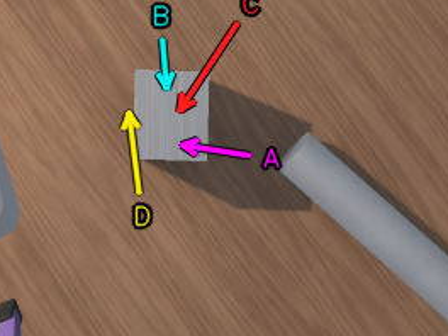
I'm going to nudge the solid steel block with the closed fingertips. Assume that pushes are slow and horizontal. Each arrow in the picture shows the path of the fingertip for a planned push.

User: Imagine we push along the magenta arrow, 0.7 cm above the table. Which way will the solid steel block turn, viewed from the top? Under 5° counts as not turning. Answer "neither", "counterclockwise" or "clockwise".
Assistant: clockwise
